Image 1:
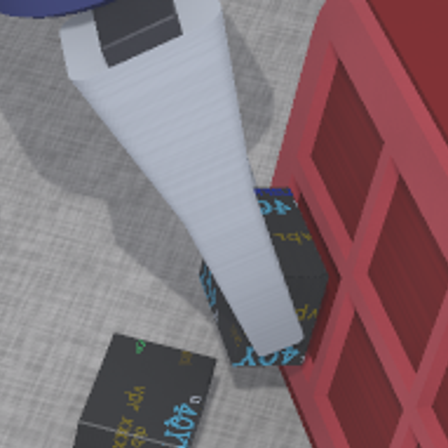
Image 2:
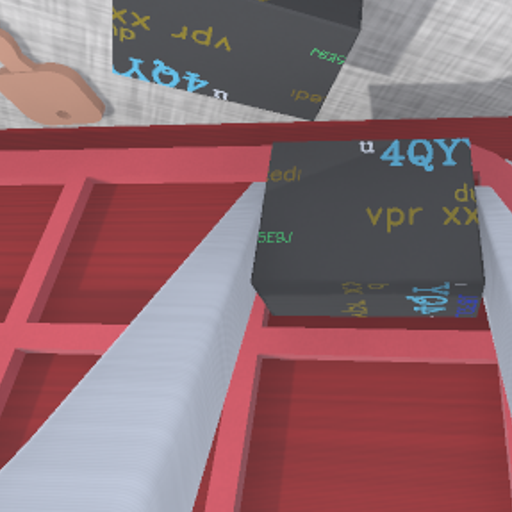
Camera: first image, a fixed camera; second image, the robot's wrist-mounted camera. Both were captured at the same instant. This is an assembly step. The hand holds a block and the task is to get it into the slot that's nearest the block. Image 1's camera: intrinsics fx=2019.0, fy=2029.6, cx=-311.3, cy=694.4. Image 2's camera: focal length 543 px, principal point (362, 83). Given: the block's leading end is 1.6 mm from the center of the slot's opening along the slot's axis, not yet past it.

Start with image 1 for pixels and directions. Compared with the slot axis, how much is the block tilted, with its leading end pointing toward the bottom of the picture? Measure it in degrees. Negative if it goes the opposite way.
1
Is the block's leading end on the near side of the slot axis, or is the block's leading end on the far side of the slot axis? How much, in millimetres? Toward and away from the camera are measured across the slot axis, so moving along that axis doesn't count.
near side, 1.5 mm
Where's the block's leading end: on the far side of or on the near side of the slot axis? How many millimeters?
near side, 1.5 mm
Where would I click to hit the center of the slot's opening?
(300, 277)
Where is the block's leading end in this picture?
(296, 275)
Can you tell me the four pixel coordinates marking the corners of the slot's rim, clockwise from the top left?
(292, 172), (341, 277), (308, 383), (262, 277)
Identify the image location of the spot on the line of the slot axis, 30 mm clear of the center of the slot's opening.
(198, 281)
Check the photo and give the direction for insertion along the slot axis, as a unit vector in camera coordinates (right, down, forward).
[1.00, -0.05, 0.06]
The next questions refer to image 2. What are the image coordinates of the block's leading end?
(374, 246)
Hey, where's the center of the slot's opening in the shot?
(378, 243)
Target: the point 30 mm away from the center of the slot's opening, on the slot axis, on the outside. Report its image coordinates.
(365, 178)
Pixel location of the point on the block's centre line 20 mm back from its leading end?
(367, 206)
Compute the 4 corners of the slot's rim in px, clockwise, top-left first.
(285, 173), (479, 171), (496, 331), (261, 327)
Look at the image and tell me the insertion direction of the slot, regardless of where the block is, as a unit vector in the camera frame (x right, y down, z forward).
[0.10, 0.63, 0.77]
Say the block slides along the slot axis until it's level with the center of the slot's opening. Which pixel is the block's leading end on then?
(375, 249)
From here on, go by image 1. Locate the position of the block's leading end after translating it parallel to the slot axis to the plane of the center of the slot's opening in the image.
(302, 275)
